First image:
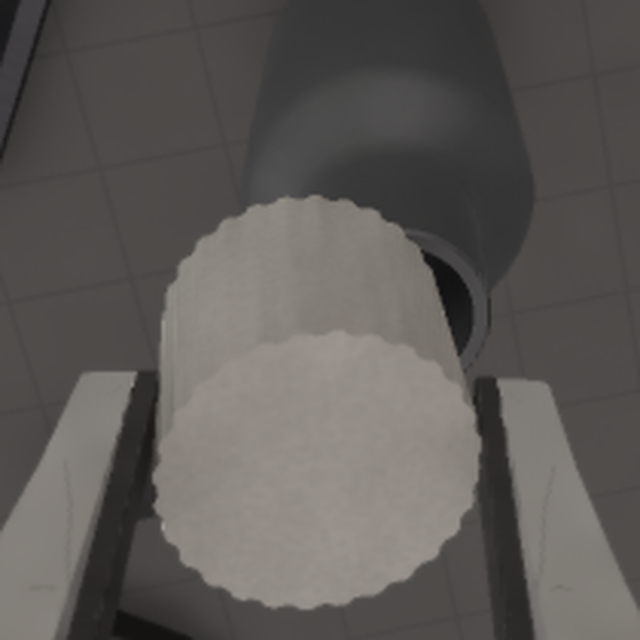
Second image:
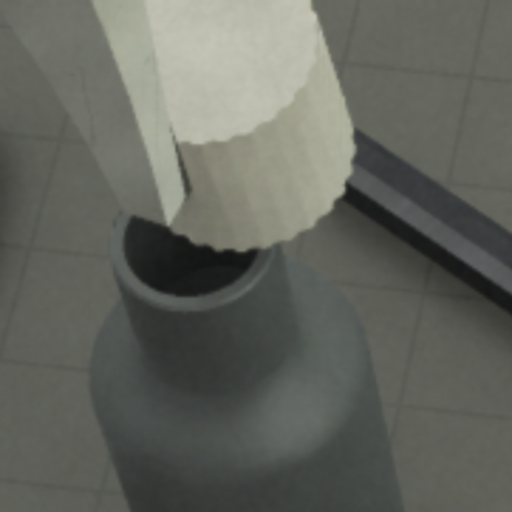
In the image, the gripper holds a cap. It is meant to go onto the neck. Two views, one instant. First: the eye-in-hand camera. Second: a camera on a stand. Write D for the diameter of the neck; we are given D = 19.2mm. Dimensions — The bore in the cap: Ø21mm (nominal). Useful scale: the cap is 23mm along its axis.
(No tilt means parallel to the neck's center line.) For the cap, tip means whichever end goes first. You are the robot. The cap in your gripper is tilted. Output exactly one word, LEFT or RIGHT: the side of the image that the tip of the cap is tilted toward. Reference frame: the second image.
RIGHT

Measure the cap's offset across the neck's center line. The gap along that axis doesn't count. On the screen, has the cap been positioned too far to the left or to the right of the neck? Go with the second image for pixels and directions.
It has been positioned too far to the right.

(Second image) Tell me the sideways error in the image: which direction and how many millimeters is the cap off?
Right, 8.3 mm

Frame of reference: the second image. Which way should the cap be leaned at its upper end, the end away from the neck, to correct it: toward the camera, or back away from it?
Back away from it

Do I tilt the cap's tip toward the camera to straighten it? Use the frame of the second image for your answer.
Yes.

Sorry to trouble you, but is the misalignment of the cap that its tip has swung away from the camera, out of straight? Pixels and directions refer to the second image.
Yes

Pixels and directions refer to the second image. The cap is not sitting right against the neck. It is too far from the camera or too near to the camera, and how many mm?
Too far from the camera, by 4.3 mm.
